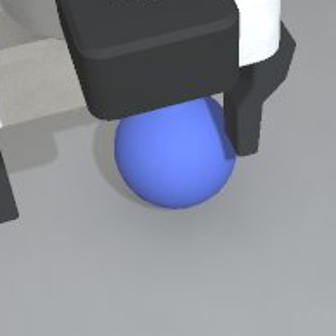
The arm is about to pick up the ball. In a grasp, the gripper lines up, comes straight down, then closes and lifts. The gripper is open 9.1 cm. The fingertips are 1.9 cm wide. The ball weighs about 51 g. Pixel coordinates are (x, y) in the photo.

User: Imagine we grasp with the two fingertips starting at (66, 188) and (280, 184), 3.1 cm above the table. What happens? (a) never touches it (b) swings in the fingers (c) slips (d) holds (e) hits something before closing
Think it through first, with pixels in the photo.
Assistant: Way in: clear.
The fingers overlap it by 1.8 cm from their tips.
They meet a corner or a slope.
That's too steep for friction to hold.
Answer: c
